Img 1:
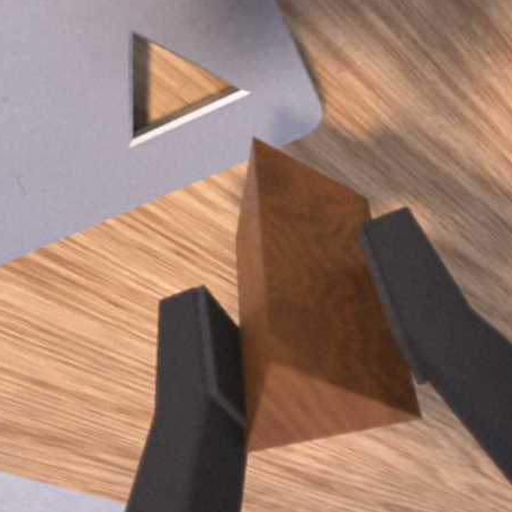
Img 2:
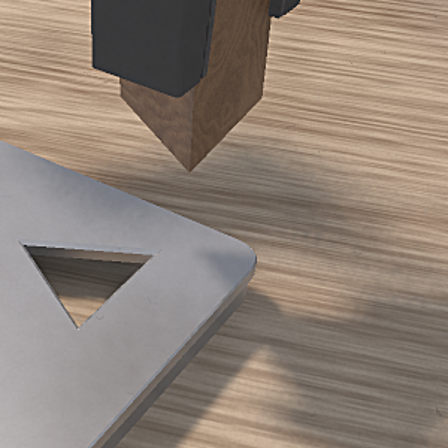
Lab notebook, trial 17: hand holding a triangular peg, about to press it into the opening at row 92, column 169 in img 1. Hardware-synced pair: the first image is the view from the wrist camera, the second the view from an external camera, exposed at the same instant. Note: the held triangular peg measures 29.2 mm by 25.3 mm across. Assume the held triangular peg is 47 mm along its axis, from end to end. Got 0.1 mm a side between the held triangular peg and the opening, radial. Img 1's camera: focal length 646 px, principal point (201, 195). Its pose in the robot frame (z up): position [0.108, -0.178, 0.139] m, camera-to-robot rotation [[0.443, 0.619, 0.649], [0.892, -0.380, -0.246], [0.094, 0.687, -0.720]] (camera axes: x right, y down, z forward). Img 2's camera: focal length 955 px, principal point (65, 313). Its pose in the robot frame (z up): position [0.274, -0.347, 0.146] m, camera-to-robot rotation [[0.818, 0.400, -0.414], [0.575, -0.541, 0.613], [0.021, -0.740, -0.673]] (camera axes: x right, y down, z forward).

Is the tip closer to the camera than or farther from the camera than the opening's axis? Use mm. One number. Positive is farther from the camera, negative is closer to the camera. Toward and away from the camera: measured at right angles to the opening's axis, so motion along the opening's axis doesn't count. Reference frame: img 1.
6.5
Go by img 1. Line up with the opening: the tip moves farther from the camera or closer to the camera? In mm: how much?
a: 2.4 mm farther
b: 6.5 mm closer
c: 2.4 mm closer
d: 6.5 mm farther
b
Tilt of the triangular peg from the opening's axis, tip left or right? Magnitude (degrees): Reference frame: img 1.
right, 6 degrees
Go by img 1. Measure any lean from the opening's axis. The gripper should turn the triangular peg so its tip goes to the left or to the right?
So the tip goes to the left.
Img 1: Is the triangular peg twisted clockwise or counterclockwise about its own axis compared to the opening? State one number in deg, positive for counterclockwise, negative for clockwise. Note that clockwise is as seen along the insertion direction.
0
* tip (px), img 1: (284, 193)
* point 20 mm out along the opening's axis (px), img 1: (175, 146)
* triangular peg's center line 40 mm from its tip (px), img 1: (307, 373)
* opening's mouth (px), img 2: (85, 270)
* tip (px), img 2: (190, 120)
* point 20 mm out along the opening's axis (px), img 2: (88, 195)
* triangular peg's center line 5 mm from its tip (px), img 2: (191, 99)
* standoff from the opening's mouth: 33.3 mm
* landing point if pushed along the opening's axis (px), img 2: (174, 250)
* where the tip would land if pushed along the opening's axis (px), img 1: (258, 98)
